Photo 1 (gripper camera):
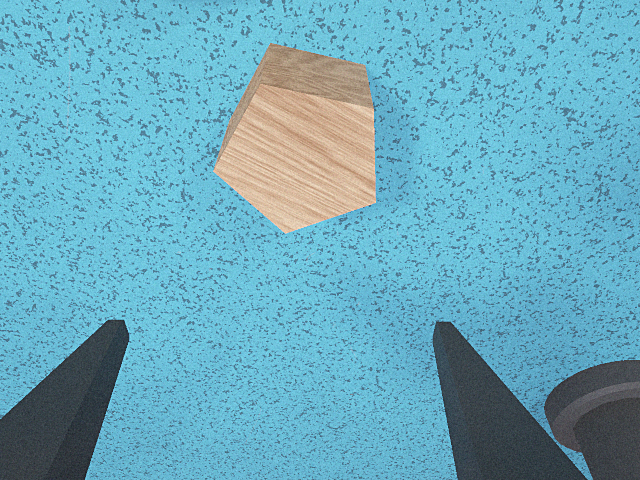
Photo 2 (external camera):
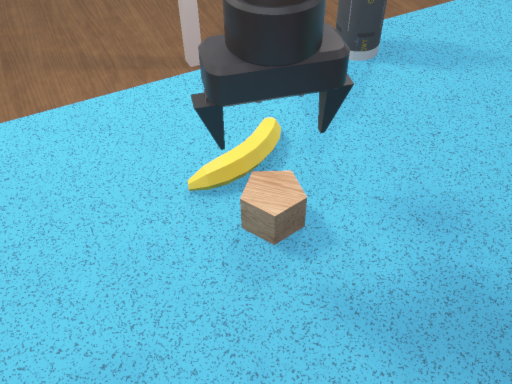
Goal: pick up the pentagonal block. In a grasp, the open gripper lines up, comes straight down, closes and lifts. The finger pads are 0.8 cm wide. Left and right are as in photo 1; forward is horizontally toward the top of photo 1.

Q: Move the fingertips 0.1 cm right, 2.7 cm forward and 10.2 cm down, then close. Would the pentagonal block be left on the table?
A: No.

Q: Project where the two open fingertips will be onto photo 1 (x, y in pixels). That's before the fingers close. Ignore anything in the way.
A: (189, 88) and (402, 91)

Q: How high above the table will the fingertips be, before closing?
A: 1.6 cm

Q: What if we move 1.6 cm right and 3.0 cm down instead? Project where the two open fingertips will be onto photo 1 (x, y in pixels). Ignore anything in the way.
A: (202, 257) and (465, 259)

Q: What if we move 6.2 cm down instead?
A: (176, 201) and (404, 203)

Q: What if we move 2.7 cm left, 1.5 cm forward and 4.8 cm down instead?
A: (78, 188) and (335, 190)

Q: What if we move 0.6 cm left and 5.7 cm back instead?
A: (149, 436) and (393, 438)
